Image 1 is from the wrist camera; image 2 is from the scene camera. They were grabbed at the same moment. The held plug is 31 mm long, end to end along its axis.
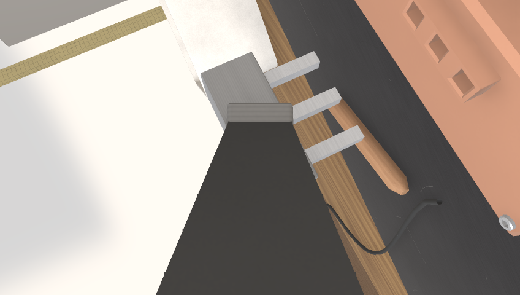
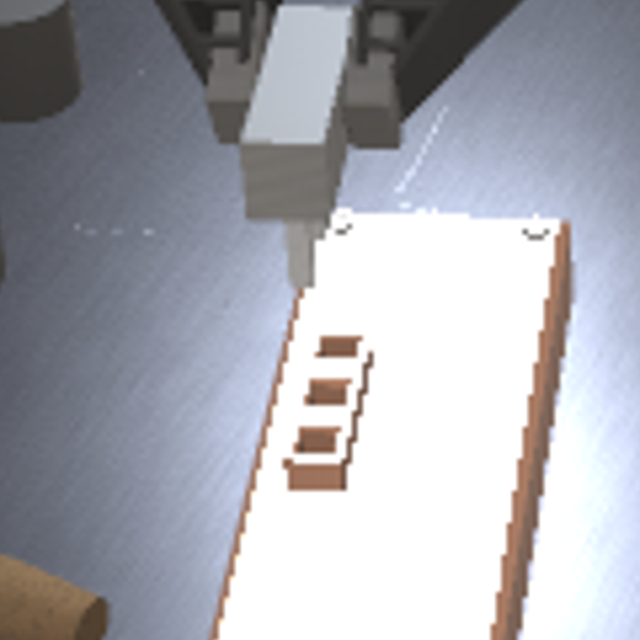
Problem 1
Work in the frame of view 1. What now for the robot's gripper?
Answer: It's lined up and straight, so push it straight in.
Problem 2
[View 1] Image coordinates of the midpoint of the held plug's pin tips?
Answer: (337, 95)
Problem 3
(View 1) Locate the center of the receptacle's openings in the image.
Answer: (436, 47)
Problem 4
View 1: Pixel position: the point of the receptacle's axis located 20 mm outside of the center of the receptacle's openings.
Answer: (375, 75)
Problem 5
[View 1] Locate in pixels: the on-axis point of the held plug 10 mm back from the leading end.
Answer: (304, 110)
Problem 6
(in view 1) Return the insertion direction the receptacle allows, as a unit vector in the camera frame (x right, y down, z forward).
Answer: [0.90, -0.42, 0.13]
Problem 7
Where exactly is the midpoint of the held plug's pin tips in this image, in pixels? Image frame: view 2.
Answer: (314, 234)
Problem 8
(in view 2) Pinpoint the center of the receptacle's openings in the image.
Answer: (327, 393)
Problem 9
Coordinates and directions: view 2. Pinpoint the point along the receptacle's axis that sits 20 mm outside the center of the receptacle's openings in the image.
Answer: (319, 296)
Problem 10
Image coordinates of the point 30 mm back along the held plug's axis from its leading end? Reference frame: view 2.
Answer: (301, 80)
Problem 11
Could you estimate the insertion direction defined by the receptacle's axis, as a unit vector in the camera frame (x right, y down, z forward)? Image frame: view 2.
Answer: [0.01, 0.83, 0.56]
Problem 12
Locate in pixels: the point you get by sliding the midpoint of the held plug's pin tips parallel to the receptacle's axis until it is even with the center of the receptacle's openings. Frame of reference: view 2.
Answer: (328, 391)
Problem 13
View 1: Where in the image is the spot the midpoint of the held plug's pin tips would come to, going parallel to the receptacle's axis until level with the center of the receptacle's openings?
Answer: (436, 49)
